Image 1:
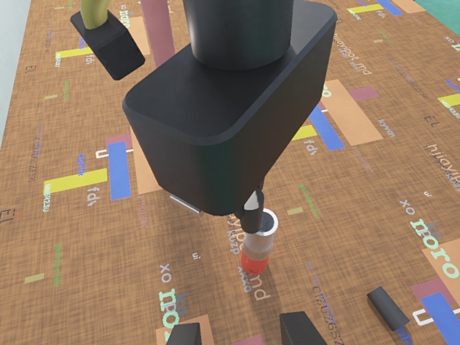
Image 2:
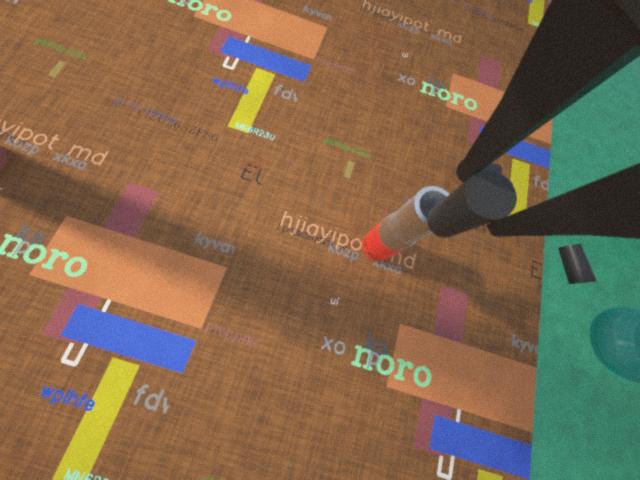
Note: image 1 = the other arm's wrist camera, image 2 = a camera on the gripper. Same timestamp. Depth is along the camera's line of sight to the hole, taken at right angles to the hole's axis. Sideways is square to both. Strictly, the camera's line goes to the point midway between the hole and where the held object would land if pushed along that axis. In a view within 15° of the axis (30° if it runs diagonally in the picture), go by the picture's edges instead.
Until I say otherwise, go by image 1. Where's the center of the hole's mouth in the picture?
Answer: (262, 221)
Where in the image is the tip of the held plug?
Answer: (251, 223)
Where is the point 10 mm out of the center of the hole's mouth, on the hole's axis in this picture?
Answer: (263, 217)
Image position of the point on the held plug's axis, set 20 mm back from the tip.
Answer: (250, 213)
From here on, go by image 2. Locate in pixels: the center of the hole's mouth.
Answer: (435, 206)
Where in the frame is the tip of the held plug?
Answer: (443, 221)
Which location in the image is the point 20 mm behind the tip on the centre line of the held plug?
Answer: (460, 211)
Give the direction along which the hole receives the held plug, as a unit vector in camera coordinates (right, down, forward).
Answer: [-0.12, 0.24, 0.96]
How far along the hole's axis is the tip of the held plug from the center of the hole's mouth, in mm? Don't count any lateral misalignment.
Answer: 9 mm
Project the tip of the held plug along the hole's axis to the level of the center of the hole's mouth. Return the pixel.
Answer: (436, 225)
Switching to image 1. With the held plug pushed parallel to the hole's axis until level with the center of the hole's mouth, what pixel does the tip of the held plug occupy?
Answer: (250, 227)
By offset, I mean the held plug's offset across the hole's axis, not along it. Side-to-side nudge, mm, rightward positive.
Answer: 11 mm
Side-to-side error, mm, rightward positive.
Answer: -11 mm
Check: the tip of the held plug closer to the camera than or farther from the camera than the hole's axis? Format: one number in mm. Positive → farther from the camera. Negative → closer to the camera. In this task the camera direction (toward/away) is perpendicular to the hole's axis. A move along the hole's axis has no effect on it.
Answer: -9
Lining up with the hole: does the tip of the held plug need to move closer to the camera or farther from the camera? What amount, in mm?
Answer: 9 mm farther
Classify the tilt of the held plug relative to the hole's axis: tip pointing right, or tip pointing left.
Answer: right
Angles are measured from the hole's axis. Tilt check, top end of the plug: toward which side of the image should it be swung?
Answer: Right
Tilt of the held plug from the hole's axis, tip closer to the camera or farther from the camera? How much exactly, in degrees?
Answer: 2.6° closer
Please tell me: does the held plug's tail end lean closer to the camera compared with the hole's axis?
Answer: no
